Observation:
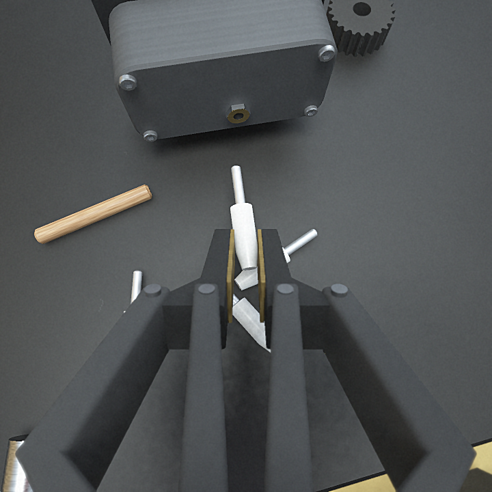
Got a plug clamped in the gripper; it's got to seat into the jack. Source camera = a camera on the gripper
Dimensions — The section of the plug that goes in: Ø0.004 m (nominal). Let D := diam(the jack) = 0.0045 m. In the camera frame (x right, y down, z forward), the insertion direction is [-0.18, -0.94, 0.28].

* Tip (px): [235, 166]
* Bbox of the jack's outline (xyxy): [233, 112, 243, 119]
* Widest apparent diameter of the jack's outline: 10 px
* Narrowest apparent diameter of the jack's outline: 6 px
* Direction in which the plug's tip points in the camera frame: [-0.13, -0.96, 0.25]
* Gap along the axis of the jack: 23 mm
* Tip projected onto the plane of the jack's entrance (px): [226, 119]
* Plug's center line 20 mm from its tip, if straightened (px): [244, 210]
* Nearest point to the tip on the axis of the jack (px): [248, 163]
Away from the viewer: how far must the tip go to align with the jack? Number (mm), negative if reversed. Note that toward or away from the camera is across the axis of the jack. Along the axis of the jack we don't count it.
-1
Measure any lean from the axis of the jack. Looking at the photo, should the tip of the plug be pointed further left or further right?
It should be pointed further left.
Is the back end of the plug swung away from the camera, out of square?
Yes
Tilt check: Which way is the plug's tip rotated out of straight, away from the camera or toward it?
The tip is rotated 2° toward the camera.
